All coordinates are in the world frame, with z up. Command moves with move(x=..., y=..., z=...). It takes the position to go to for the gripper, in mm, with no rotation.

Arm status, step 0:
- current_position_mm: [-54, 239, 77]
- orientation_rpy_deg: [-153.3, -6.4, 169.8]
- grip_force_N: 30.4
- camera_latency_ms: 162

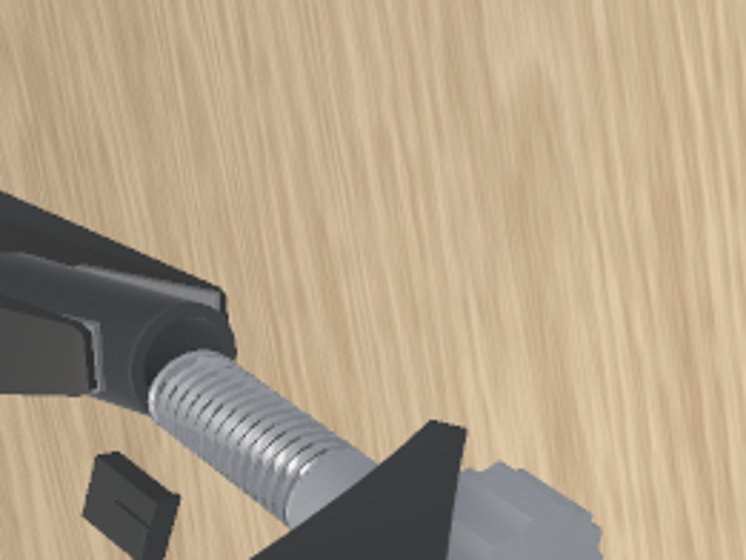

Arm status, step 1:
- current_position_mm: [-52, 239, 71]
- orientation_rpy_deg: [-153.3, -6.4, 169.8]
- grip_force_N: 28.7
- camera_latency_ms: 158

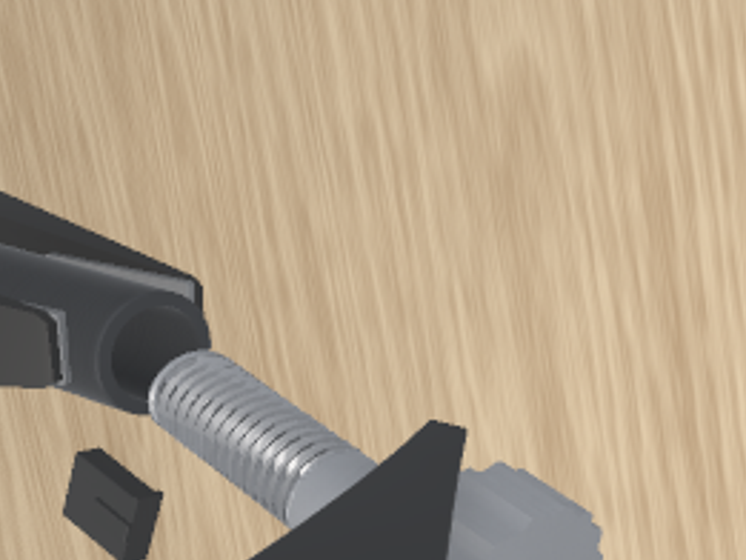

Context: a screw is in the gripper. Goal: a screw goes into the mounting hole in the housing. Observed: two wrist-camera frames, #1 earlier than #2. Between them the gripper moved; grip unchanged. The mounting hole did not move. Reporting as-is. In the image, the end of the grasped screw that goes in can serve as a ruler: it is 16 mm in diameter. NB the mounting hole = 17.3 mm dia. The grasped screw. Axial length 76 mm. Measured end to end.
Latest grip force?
28.7 N

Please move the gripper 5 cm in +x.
move(x=-2, y=239, z=71)

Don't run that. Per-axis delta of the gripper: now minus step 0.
[2, 0, -6]
